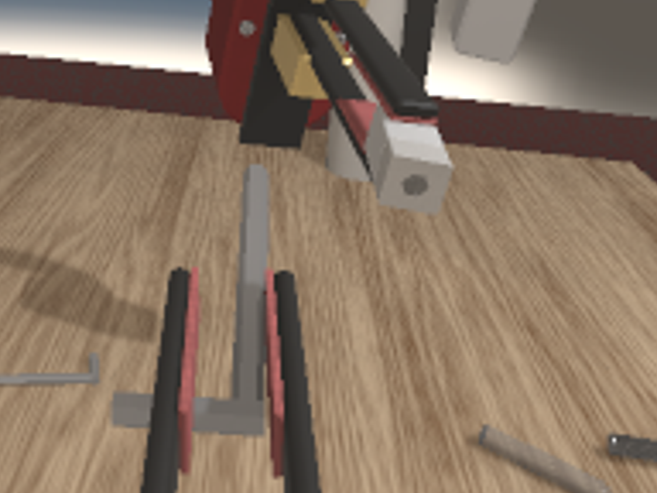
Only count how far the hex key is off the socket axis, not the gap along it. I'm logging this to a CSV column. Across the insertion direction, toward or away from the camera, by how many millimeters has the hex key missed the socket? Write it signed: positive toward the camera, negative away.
11
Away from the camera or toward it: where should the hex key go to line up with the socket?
Away from it
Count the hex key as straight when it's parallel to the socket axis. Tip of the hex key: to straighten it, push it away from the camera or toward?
Away
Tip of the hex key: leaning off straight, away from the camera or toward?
Toward
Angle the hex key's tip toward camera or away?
away
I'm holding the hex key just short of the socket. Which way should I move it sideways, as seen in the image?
Right.
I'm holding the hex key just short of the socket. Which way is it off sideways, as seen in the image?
Left.
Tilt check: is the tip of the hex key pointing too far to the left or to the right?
right
